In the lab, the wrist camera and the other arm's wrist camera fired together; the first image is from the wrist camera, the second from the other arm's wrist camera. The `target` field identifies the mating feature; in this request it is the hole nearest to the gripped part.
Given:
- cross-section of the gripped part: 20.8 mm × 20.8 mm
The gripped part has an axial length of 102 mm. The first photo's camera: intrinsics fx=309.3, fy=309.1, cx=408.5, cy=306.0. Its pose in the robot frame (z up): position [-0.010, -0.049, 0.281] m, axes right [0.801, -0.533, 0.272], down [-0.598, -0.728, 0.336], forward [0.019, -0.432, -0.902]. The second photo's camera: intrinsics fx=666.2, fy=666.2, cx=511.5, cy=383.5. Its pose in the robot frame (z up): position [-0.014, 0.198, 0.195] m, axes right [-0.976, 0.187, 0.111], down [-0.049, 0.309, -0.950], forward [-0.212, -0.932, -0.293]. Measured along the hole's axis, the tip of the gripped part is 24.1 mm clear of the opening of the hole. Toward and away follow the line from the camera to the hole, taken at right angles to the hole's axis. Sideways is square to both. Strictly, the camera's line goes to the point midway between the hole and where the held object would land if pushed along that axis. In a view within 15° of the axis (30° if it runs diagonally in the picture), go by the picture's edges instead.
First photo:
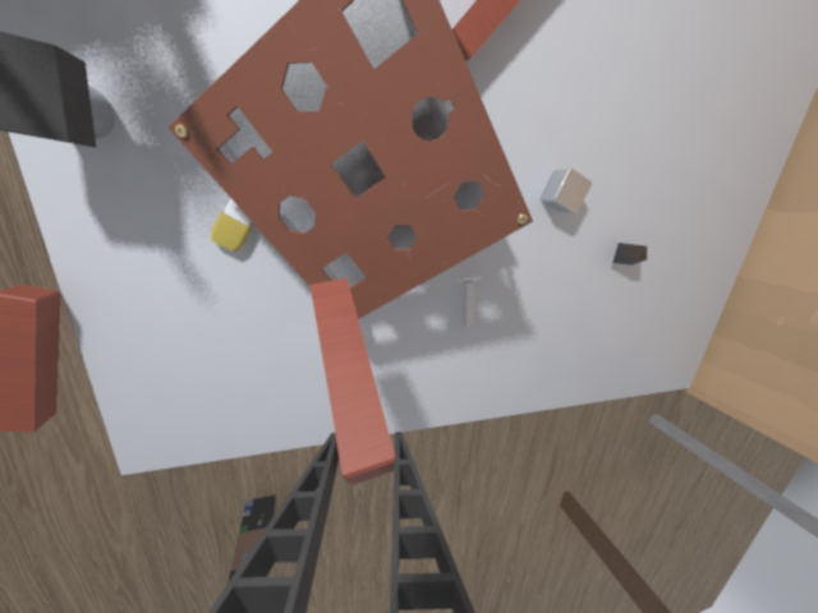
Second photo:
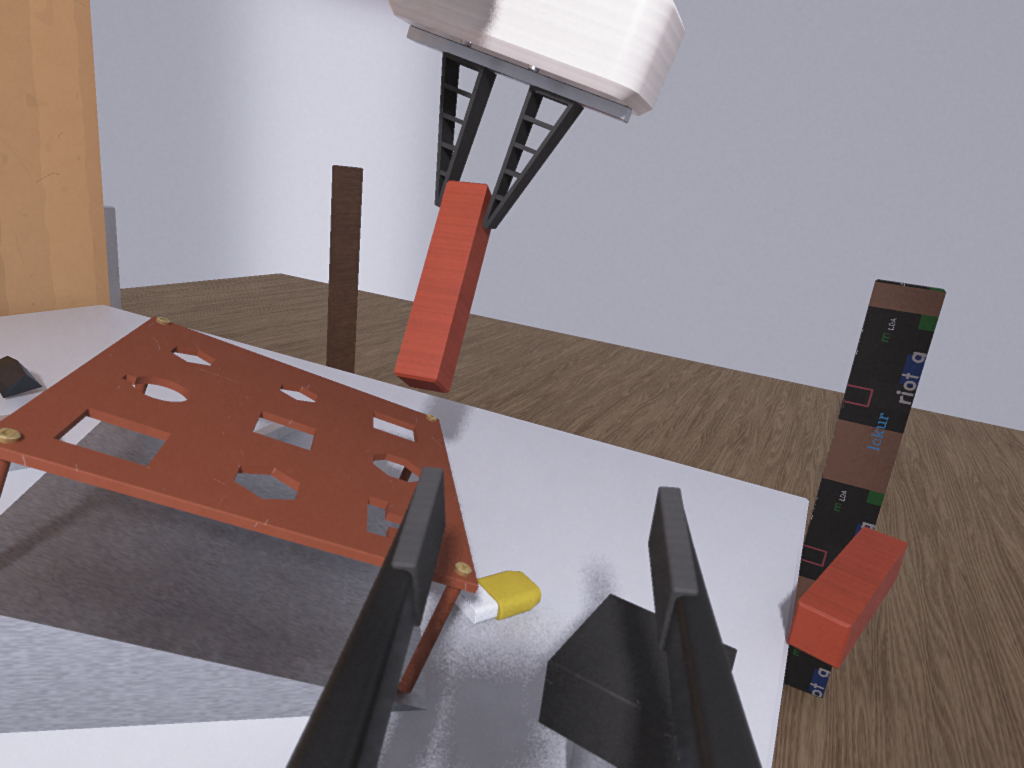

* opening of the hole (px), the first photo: (343, 274)
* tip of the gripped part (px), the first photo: (330, 291)
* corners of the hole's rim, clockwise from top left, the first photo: (320, 269), (346, 252), (366, 278), (341, 294)
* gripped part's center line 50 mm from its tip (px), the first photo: (347, 364)
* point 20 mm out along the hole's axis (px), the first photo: (337, 287)
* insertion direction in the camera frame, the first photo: [0.00, -0.51, 0.86]
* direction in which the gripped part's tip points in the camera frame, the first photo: [-0.31, -0.76, 0.57]
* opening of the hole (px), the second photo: (395, 426)
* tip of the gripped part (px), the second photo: (421, 384)
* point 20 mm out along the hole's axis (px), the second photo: (411, 389)
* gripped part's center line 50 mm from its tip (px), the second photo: (448, 286)
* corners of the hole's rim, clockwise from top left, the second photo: (373, 410), (415, 425), (418, 442), (373, 427)
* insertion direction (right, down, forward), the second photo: [-0.42, 0.88, 0.21]
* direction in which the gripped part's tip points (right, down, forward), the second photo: [-0.22, 0.95, -0.24]
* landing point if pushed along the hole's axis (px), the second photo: (401, 429)
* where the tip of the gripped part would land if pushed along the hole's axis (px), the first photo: (338, 274)
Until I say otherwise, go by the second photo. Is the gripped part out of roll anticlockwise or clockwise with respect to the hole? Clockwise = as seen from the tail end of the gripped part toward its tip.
clockwise
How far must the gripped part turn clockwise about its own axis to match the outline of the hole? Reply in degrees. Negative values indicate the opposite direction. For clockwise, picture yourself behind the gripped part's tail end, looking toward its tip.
-32
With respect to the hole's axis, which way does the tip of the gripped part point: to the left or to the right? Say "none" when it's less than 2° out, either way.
right
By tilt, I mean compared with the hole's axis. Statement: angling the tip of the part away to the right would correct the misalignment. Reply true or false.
false
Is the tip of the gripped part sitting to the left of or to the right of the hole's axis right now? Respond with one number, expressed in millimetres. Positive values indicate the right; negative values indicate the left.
3.4
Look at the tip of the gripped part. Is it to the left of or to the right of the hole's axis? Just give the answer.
right
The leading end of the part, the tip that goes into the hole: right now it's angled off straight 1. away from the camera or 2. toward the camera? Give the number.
2
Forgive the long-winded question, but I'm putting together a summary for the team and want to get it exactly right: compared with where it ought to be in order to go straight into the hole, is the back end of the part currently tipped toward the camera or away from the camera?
Away
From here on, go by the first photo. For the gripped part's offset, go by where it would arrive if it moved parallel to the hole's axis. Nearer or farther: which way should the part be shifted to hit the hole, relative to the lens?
Nearer
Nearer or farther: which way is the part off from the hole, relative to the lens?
Farther
